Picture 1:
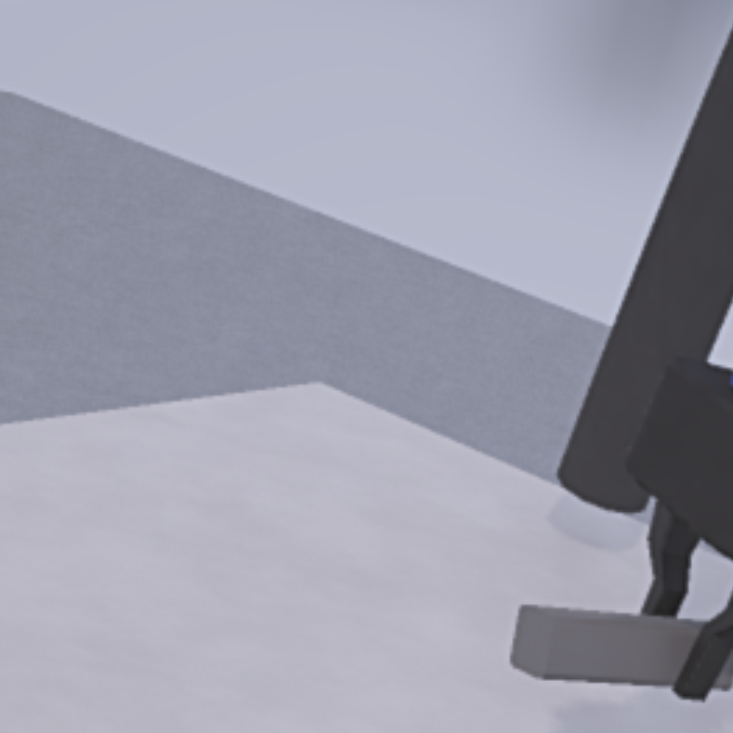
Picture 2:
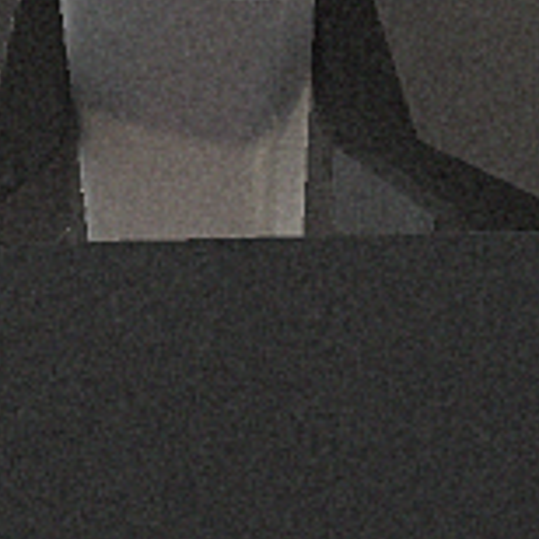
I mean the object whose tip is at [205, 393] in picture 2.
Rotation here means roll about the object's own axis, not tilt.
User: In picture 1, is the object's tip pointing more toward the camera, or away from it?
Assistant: Toward
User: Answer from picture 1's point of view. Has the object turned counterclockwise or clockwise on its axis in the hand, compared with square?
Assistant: Counterclockwise
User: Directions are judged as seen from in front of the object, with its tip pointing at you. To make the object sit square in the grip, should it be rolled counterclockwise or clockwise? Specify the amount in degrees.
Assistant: 16 degrees clockwise
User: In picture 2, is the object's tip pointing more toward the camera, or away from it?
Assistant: Away
